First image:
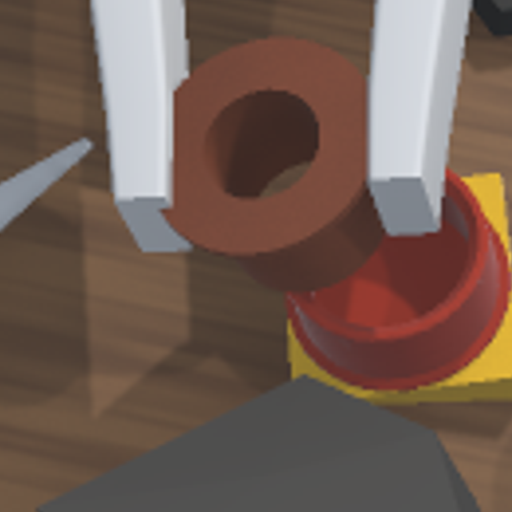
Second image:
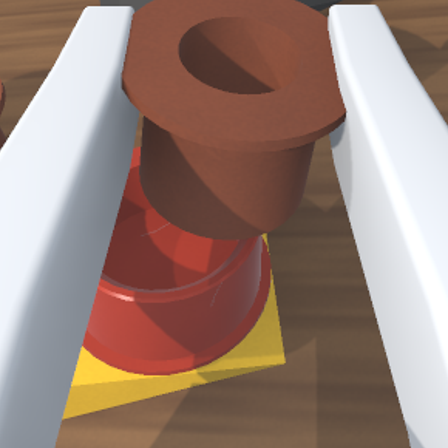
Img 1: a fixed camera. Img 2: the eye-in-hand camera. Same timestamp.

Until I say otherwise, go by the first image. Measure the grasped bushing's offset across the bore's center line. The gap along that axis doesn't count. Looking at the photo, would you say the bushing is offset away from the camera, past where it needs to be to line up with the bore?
Yes

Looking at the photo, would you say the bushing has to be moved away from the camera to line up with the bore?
No

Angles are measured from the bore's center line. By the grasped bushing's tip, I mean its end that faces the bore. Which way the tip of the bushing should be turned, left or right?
It should be turned to the left.

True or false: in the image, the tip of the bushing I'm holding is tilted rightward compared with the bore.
True

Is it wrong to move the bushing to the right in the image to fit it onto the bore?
No
